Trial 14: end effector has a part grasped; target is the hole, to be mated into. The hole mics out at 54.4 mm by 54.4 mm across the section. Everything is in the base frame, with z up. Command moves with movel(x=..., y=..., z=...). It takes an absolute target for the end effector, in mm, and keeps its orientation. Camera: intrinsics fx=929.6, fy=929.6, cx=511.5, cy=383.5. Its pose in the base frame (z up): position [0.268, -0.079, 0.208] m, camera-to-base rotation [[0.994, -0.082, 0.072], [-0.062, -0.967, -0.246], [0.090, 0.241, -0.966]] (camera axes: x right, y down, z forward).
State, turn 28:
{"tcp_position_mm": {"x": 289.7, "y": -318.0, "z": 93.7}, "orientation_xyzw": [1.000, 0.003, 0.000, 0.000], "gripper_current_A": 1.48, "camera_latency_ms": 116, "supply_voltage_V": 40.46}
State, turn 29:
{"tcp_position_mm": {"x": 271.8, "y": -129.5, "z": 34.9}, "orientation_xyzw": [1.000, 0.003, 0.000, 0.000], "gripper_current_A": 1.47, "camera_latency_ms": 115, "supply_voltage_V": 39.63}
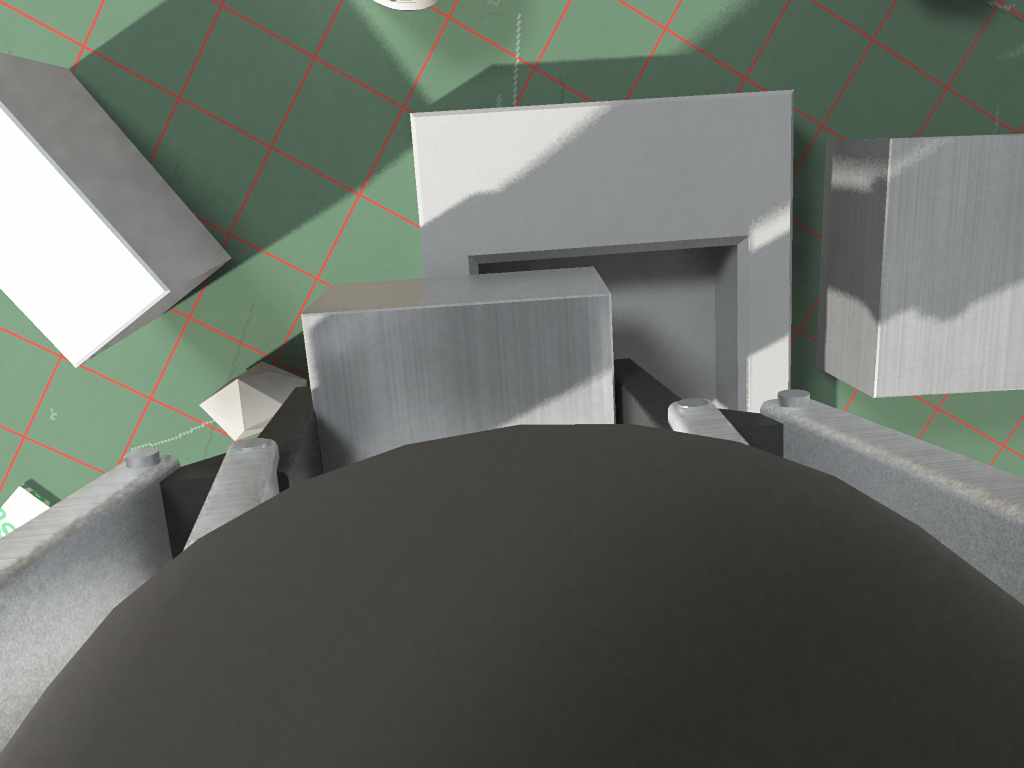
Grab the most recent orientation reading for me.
[1.000, 0.003, 0.000, 0.000]
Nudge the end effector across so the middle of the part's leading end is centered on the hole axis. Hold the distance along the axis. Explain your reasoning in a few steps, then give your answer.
Now at {"x": 271.8, "y": -129.5, "z": 34.9}
Move by {"x": 30.5, "y": -0.1, "z": 0.0}
x: 271.8 + 30.5 = 302.3
y: -129.5 - 0.1 = -129.6
z: 34.9 + 0.0 = 34.9
=> movel(x=302.3, y=-129.6, z=34.9)
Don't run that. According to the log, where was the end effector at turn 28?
{"x": 289.7, "y": -318.0, "z": 93.7}
